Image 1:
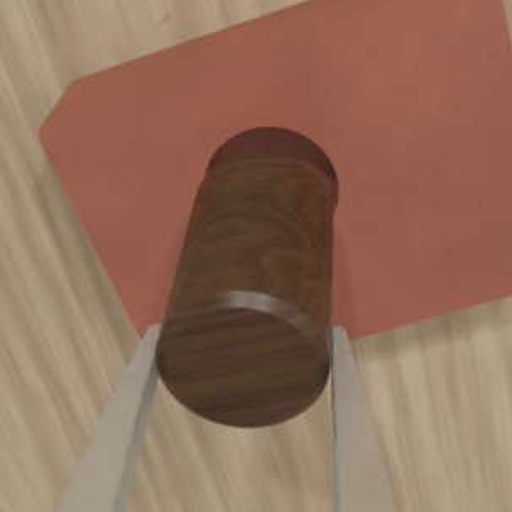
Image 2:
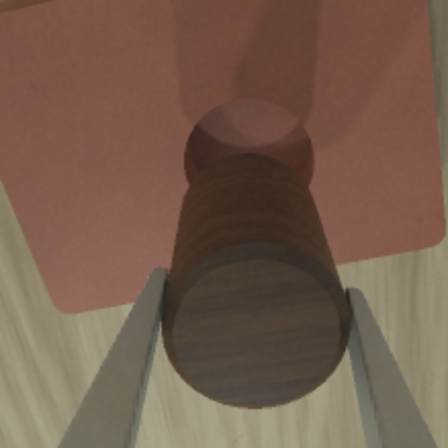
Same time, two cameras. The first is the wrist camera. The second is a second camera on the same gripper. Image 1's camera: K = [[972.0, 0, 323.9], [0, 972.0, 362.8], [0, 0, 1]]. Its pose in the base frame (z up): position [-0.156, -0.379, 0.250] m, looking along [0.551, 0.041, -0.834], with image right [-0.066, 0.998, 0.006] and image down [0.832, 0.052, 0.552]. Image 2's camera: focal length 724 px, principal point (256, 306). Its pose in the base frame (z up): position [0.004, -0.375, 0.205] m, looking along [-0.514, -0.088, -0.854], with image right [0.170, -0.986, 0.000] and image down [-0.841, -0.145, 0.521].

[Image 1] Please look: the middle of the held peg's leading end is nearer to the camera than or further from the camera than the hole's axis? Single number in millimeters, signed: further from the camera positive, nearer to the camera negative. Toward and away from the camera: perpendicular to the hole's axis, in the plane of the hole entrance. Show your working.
Image 1: leading end at (264, 212), hole at (271, 192)
Image 2: leading end at (248, 217), hole at (249, 164)
Let g be the gap along the axis, d the offset away from image 1's camera, and s the offset to the right in image 1
s ≈ -1.0 mm
In image 1 it looks 4.6 mm out along the axis: 0.4 g + 0.92 d = 4.6
In image 2 it looks 12.1 mm out along the axis: 0.35 g - 0.92 d - 0.19 s = 12.1
Solving: g = 22.0 mm, d = -4.6 mm
Final answer: -4.6
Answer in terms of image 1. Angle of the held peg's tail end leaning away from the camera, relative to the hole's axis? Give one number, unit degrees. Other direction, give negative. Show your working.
If it were straight, the held peg would be seen about 25° from end-on
It's seen about 30° from end-on
Its tail end leans 30 - 25 = 5° further from the camera, so its leading end points nearer to the camera
Final answer: +5
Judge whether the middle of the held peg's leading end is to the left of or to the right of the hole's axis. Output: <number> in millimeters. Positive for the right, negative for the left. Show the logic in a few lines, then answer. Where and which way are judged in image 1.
Leading end at (264, 212), hole at (271, 192)
Gap along the axis ≈ 22.1 mm
Pushed straight in, it lands at (268, 173)
Its miss has a component of 4.3 px to the left
Scale that way ≈ 4.15 px/mm
Offset = 4.3 / 4.15 = 1.0 mm
Final answer: -1.0
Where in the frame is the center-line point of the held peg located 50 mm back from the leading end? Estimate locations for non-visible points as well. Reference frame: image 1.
(245, 349)
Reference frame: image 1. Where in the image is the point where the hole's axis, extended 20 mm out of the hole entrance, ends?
(267, 228)
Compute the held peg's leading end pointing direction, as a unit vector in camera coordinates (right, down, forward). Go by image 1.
[0.02, -0.62, 0.79]
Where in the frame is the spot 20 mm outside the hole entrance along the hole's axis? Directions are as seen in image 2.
(248, 194)
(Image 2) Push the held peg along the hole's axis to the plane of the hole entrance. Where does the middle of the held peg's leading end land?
(249, 181)
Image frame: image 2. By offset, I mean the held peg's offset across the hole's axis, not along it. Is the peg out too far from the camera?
Yes
